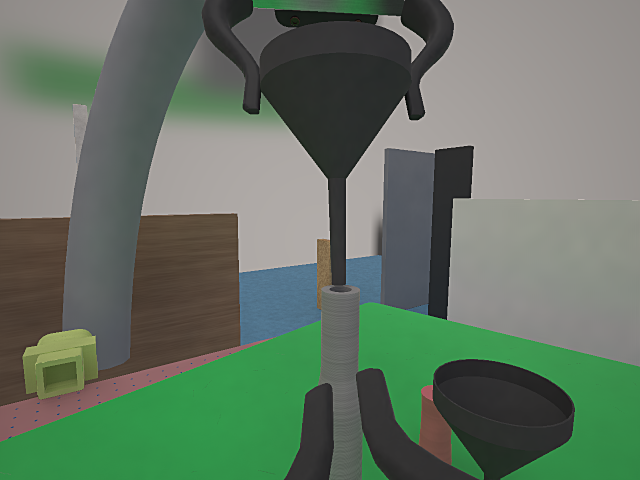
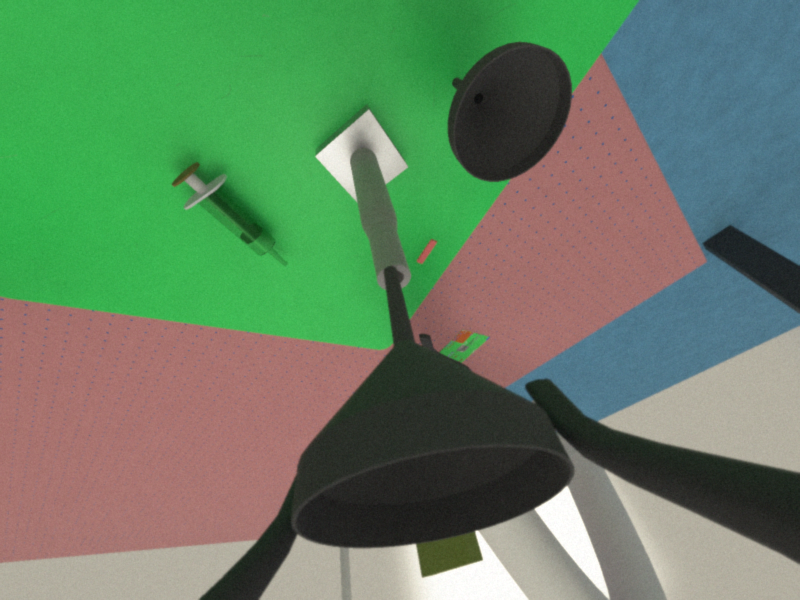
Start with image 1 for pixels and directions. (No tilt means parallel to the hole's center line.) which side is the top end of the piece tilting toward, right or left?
left
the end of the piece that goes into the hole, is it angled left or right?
right
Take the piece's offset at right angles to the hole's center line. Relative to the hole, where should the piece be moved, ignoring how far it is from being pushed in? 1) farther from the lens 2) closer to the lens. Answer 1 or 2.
2
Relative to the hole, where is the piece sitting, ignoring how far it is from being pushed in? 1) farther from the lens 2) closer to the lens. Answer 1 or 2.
1
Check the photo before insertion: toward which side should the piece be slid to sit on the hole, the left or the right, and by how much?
The right, 1 mm
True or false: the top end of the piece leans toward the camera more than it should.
False
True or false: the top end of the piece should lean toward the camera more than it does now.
True
